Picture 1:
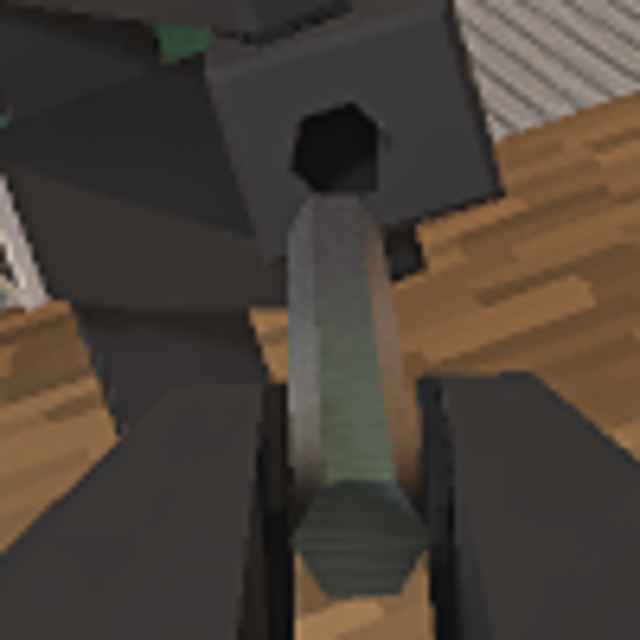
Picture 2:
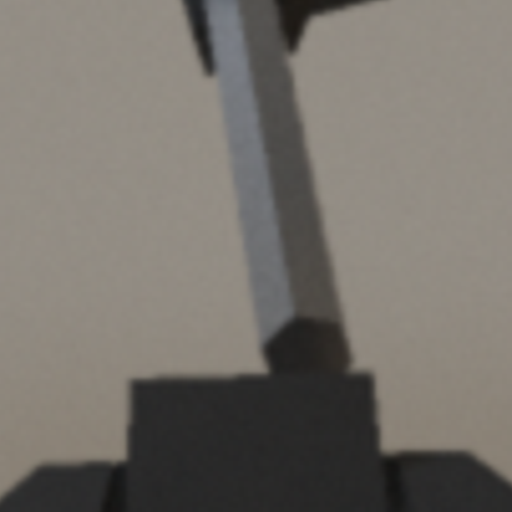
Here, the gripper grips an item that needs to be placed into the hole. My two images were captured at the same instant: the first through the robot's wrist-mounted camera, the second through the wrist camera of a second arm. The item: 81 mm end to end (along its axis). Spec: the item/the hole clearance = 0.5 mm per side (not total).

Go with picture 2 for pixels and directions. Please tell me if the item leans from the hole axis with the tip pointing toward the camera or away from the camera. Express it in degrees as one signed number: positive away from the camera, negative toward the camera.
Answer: -2
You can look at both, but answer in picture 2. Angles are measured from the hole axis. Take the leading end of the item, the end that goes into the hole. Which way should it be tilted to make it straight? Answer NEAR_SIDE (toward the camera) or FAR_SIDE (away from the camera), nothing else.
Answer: FAR_SIDE
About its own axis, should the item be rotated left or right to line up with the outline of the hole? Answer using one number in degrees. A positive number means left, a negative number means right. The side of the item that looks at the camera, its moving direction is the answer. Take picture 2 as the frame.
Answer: -15
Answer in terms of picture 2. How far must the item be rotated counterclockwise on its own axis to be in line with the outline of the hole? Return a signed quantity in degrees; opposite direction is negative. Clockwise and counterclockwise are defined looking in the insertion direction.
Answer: 15
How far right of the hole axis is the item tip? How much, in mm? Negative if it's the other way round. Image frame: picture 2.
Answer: 4
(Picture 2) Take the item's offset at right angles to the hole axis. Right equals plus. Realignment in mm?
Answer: -4 mm
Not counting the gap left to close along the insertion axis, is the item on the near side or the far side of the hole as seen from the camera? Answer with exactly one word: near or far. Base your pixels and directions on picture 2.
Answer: near
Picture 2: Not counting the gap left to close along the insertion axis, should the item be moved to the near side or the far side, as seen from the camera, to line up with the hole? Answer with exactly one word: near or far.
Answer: far
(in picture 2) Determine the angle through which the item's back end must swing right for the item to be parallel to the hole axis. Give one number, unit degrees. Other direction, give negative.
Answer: 4
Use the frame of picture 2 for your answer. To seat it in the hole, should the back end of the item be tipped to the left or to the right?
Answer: right
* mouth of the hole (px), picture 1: (341, 154)
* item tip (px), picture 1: (334, 236)
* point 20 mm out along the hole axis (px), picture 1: (343, 217)
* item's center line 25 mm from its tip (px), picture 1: (340, 306)
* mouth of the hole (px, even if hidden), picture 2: (267, 466)
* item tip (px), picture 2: (307, 355)
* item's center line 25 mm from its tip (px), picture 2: (277, 195)
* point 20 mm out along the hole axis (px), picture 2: (260, 314)
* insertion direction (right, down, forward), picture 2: [0.05, 0.70, -0.71]
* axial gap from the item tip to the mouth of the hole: 12 mm
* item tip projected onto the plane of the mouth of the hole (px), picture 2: (313, 446)
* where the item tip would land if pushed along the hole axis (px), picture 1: (333, 199)
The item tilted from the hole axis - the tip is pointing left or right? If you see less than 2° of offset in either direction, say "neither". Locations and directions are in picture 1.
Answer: neither
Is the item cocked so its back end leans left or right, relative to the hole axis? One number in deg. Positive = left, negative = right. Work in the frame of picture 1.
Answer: -1
